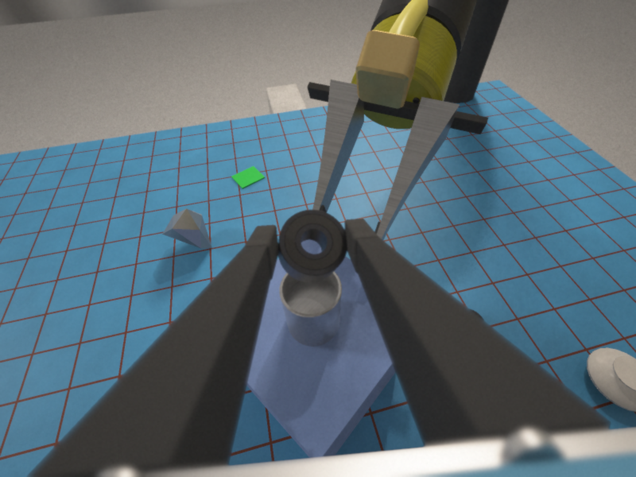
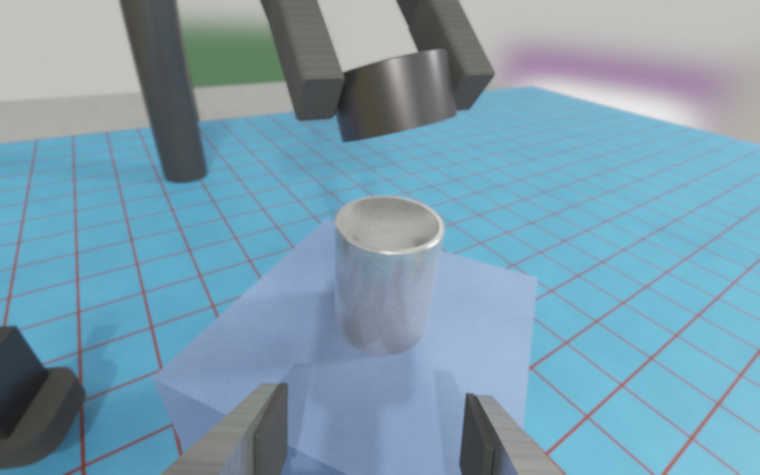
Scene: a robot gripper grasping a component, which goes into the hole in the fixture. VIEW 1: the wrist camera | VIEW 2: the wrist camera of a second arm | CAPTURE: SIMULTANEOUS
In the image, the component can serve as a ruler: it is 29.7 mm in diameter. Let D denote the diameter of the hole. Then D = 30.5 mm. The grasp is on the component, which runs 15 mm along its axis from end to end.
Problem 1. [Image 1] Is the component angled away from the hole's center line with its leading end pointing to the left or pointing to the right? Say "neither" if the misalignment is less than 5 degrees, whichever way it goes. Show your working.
Leading end at (309, 251)
10 mm back along its center line: (312, 244)
If it were straight, that would be at (308, 237)
The difference has a component of 3.3 px to the right
At about 2.27 px/mm, that's 3.3 / 2.27 = 1.5 mm
Its tail end leans asin(1.5 / 10) = 9° that way, so its leading end points to the left
Final answer: Left
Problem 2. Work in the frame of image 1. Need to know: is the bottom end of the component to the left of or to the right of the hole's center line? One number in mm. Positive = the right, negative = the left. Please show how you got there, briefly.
Leading end at (309, 251), hole at (310, 287)
Gap along the axis ≈ 29.4 mm
Pushed straight in, it lands at (312, 283)
Its miss has a component of 2.3 px to the right
Scale that way ≈ 1.85 px/mm
Offset = 2.3 / 1.85 = 1.2 mm
Final answer: 1.2
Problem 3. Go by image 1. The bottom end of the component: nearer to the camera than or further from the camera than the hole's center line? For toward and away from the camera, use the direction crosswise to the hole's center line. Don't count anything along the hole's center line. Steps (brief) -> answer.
Image 1: leading end at (309, 251), hole at (310, 287)
Image 2: leading end at (398, 128), hole at (389, 220)
Let g be the gap along the axis, d the offset away from image 1's camera, and s the offset to the right in image 1
s ≈ 1.3 mm
In image 1 it looks 16.8 mm out along the axis: 0.5 g + 0.87 d - 0.01 s = 16.8
In image 2 it looks 23.8 mm out along the axis: 0.86 g - 0.45 d - 0.25 s = 23.8
Solving: g = 29.3 mm, d = 2.5 mm
Final answer: Further
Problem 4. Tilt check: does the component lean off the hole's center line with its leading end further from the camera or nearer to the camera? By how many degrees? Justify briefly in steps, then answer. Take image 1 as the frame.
Leading end at (309, 251)
10 mm back along its center line: (312, 244)
If it were straight, that would be at (308, 237)
The difference has a component of 6.1 px nearer to the camera
At about 1.78 px/mm, that's 6.1 / 1.78 = 3.4 mm
Its tail end leans asin(3.4 / 10) = 20° that way, so its leading end points further from the camera
Final answer: Further, 20 degrees
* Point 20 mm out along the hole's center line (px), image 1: (308, 267)
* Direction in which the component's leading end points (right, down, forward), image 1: [-0.16, 0.33, 0.93]
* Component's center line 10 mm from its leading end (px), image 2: (390, 87)
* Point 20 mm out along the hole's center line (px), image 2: (395, 158)
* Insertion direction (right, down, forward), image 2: [-0.06, 0.83, 0.56]
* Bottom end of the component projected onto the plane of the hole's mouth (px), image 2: (389, 225)
